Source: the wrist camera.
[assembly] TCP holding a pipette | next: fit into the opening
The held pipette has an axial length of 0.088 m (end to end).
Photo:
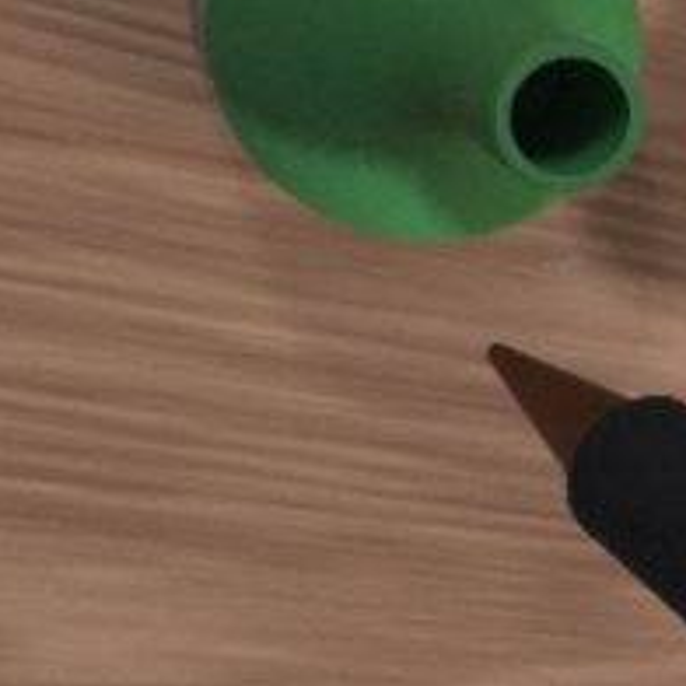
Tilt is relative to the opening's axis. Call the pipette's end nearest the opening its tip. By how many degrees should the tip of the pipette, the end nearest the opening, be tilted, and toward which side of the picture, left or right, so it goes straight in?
10° to the right
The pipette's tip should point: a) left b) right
b
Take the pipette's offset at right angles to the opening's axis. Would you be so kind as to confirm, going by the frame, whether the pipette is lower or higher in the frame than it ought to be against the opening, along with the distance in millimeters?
Lower, 23 mm
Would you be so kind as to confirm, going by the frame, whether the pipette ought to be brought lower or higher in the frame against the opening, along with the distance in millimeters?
Higher, 23 mm
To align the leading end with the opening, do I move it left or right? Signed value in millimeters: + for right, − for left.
10
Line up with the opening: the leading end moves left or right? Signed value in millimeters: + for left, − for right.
-10
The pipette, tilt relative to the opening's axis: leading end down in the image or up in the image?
up
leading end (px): [495, 352]
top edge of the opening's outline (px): [566, 57]
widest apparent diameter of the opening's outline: 122 px
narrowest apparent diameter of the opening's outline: 117 px
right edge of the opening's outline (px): [629, 111]
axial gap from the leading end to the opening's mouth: 2 mm
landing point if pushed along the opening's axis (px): [491, 346]
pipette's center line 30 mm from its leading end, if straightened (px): [577, 450]
